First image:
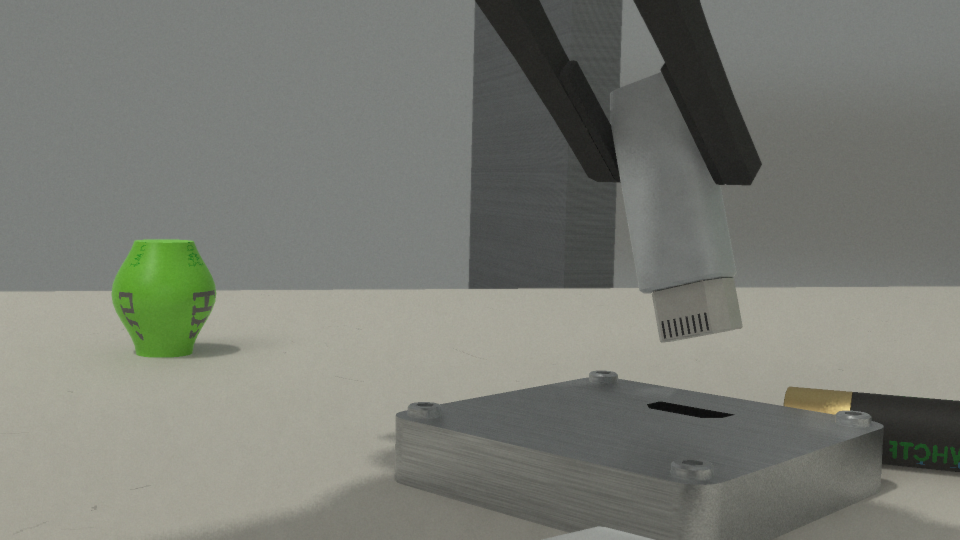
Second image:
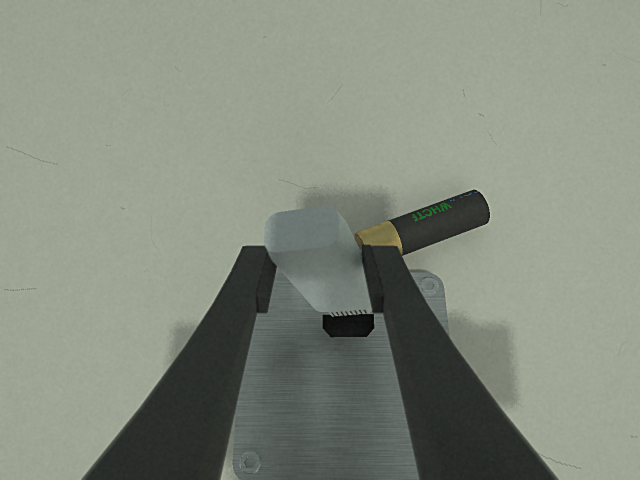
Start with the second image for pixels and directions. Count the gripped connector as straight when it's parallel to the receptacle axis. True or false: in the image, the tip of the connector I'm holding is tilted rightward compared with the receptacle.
True
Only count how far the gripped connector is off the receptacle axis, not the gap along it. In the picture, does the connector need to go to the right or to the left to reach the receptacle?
It needs to go to the right.
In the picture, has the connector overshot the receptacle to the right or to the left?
It has overshot to the left.
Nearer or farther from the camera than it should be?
farther
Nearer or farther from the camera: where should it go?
nearer
